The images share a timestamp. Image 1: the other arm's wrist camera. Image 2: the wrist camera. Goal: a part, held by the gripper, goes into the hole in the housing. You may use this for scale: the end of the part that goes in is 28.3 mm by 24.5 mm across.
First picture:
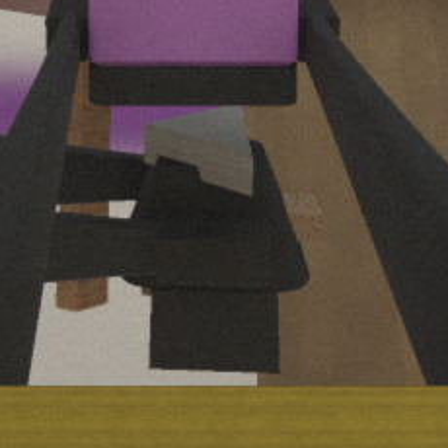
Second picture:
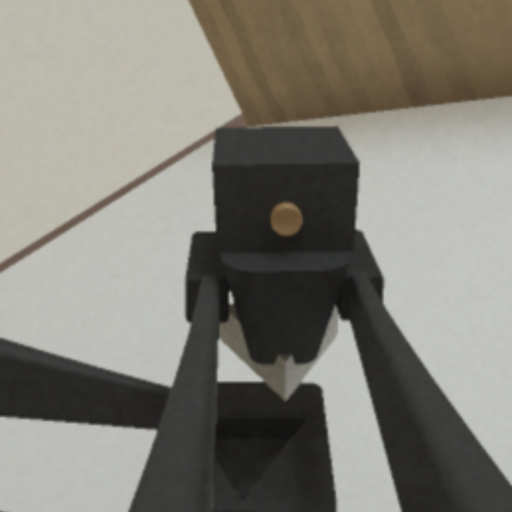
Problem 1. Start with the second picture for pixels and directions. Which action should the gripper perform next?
Twist the part 3° clockwise, as seen from its rear end. Shift the part 7.9 mm left and 6.3 mm towards the camera. Then guide it straight in.
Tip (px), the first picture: (212, 124)
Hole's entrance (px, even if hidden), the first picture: (188, 71)
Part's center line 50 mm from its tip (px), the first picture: (210, 324)
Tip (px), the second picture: (280, 358)
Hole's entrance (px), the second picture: (245, 438)
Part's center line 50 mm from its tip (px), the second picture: (281, 145)
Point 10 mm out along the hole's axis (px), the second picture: (245, 398)
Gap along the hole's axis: 15.9 mm
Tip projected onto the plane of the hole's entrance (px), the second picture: (280, 420)
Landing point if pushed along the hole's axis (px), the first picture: (212, 59)
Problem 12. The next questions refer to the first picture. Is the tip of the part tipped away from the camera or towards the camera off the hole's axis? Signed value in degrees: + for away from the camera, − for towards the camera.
0
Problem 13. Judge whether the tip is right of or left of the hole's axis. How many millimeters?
Right, 5.7 mm
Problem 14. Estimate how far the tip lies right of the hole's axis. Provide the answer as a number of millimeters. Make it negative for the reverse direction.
5.7
